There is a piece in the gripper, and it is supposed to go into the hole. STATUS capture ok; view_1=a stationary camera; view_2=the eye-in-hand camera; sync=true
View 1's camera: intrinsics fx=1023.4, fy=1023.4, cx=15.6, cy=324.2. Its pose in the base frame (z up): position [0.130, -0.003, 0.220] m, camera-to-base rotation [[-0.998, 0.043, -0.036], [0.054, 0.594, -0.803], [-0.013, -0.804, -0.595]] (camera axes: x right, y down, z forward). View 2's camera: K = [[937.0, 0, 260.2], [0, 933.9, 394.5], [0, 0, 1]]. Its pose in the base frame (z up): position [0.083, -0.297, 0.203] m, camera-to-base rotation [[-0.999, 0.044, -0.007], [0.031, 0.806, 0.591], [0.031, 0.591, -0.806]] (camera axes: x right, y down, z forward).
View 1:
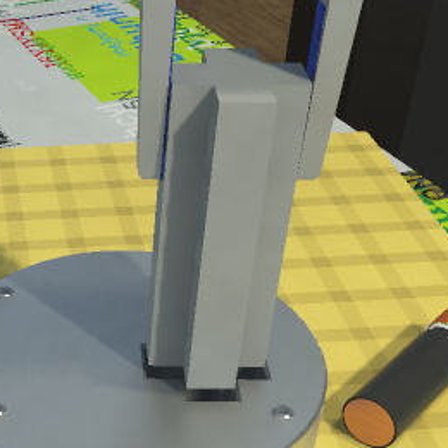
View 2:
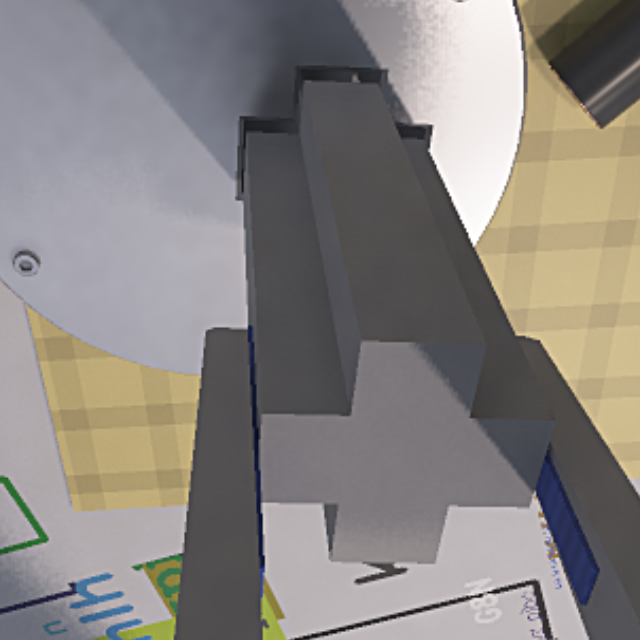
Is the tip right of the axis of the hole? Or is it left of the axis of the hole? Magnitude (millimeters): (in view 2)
Left, 0.4 mm
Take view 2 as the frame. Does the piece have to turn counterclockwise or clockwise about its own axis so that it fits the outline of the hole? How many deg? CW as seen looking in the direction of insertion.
0°
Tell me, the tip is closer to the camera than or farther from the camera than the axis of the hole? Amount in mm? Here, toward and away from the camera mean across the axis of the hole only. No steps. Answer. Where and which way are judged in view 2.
Closer, 0.2 mm
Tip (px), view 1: (203, 351)
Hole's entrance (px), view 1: (204, 360)
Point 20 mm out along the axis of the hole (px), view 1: (211, 303)
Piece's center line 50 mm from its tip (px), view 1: (222, 197)
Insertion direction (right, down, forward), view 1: [0.01, 0.80, 0.60]
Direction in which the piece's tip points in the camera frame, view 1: [0.01, 0.80, 0.60]
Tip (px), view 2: (331, 169)
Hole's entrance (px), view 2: (332, 163)
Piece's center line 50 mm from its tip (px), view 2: (365, 310)
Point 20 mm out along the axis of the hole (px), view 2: (343, 209)
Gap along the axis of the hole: 3.2 mm
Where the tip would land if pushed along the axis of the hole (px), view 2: (330, 162)
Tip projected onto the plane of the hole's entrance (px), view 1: (202, 360)
